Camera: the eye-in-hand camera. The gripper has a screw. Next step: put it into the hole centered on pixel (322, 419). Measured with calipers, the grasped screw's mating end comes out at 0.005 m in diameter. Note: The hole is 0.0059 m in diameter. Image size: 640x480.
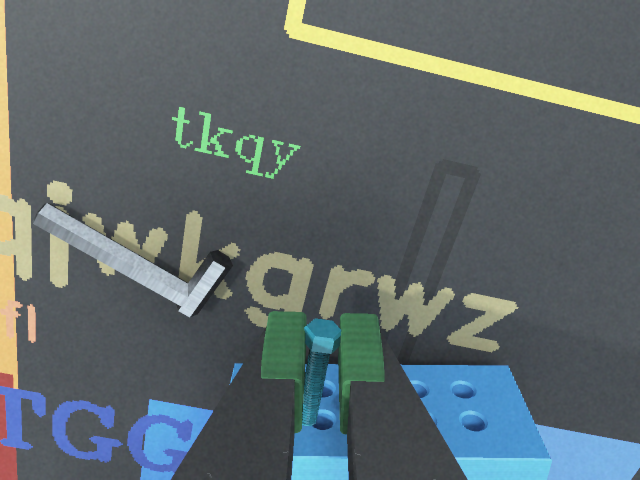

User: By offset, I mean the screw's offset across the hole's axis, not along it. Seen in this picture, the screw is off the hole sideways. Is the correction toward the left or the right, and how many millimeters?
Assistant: Toward the right, 4.0 mm

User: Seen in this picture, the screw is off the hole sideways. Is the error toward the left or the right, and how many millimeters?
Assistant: Toward the left, 4.0 mm

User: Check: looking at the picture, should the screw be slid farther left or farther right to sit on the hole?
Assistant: Farther right

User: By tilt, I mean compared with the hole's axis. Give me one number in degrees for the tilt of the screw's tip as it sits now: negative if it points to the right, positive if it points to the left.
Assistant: +9°

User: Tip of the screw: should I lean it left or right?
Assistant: Right.

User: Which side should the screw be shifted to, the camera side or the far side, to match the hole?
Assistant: The far side, 4.2 mm.
